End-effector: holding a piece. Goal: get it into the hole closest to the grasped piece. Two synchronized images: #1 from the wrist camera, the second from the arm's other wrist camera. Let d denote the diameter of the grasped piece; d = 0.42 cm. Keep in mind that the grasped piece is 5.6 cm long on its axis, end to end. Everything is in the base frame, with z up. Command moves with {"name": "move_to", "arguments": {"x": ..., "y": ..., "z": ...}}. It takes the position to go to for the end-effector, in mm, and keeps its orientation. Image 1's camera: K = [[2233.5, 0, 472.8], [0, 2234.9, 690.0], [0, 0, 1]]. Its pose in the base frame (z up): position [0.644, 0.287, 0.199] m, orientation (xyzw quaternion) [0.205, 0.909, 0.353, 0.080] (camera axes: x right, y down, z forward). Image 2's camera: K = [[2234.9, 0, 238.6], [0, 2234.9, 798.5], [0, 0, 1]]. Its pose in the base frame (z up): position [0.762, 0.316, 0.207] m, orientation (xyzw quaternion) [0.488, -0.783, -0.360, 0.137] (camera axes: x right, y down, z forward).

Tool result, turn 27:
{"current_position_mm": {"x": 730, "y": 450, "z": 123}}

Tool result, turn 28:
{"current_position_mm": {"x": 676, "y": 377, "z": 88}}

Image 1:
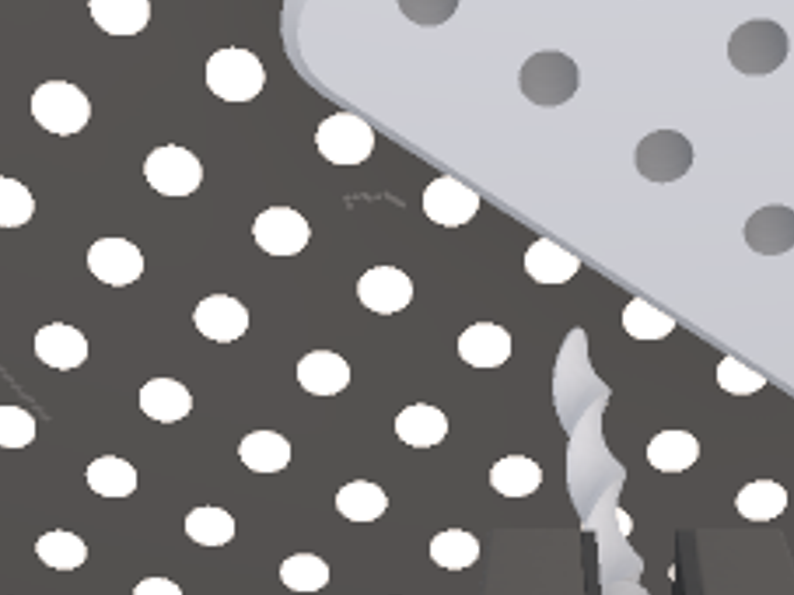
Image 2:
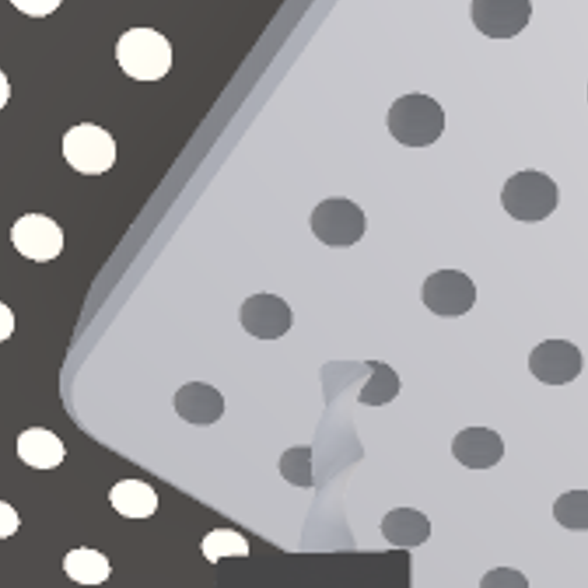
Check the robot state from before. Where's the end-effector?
{"x": 676, "y": 377, "z": 88}
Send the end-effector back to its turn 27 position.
{"name": "move_to", "arguments": {"x": 730, "y": 450, "z": 123}}
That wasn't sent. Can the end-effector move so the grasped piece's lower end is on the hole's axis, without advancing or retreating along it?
{"name": "move_to", "arguments": {"x": 676, "y": 374, "z": 88}}
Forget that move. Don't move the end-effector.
{"name": "move_to", "arguments": {"x": 676, "y": 377, "z": 88}}
